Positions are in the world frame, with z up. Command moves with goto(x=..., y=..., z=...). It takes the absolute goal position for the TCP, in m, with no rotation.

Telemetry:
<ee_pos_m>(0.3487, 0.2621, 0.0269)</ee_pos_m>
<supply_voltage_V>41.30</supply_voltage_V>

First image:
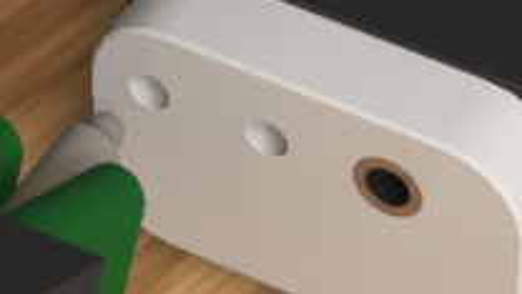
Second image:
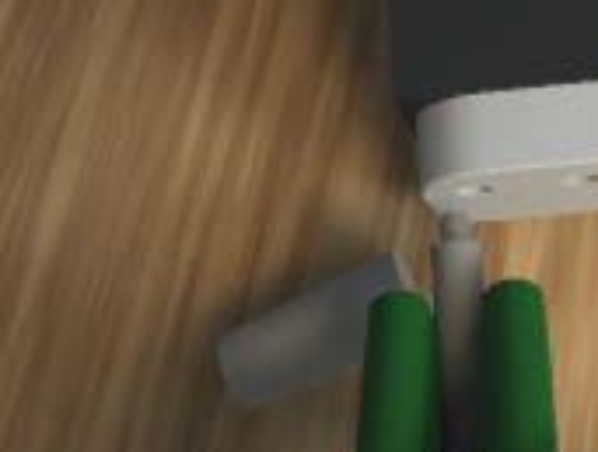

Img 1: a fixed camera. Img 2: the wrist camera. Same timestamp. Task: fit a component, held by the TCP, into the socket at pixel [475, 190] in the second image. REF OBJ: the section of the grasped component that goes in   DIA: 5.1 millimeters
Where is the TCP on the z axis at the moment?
0.0269
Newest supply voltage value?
41.30 V
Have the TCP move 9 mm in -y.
goto(x=0.3487, y=0.2531, z=0.0269)
